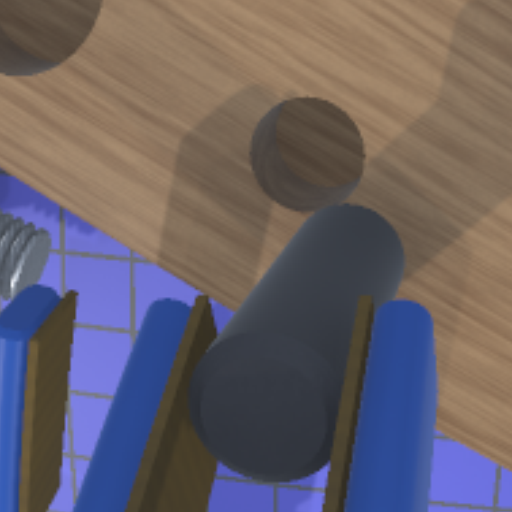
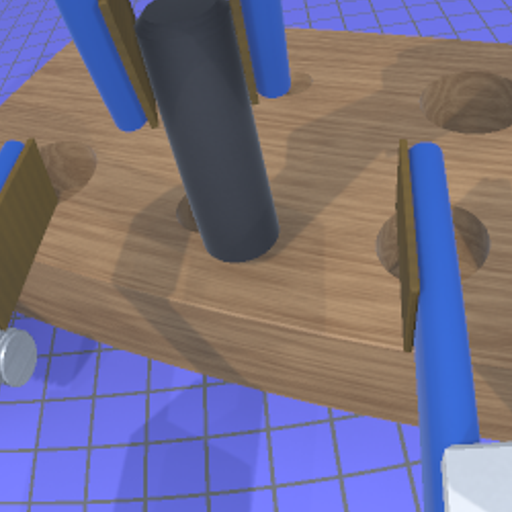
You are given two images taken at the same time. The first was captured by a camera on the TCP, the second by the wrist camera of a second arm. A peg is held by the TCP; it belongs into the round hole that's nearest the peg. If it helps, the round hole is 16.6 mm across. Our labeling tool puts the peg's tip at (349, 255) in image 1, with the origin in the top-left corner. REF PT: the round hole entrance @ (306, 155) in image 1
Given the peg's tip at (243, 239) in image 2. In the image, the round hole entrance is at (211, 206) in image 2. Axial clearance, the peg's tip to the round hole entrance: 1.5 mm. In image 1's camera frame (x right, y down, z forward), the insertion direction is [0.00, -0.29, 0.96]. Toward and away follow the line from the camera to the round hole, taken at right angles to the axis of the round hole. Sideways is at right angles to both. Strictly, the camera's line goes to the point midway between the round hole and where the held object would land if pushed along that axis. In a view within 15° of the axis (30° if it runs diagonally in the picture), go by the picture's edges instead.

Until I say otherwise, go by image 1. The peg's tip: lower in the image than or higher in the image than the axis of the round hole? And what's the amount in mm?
Lower, 14.3 mm
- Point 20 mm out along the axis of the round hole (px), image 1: (275, 187)
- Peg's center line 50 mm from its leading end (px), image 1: (272, 399)
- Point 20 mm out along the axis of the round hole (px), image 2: (189, 136)
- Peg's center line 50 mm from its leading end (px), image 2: (184, 27)
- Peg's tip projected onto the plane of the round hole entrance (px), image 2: (244, 244)
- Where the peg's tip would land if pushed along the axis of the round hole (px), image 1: (351, 253)
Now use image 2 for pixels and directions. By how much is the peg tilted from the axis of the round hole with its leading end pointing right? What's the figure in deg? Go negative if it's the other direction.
0
